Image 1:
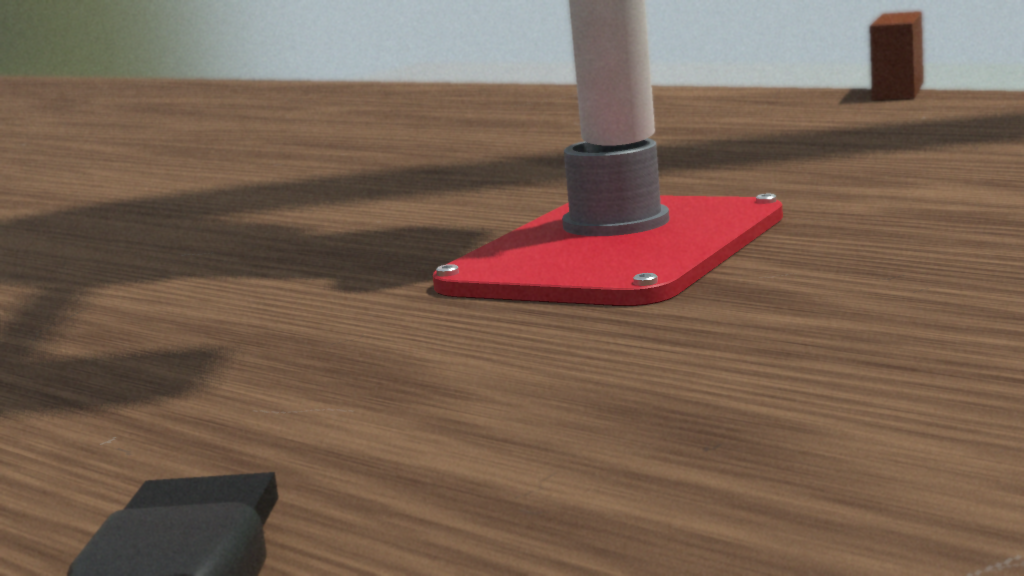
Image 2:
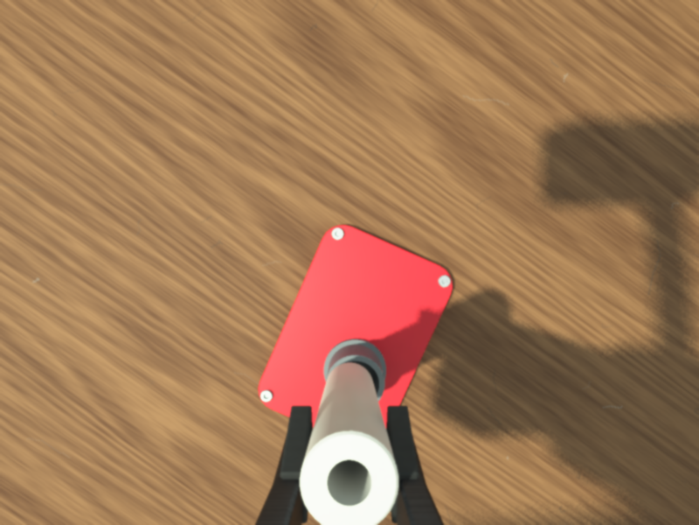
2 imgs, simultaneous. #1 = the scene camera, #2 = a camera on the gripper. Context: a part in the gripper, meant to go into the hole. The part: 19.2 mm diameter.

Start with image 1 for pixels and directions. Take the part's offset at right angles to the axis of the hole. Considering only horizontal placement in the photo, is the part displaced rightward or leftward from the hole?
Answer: It's displaced rightward.
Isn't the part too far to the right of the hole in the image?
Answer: Yes
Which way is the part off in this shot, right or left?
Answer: It's off to the right.
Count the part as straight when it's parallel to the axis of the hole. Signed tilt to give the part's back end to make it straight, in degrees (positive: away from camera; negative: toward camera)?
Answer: +9°
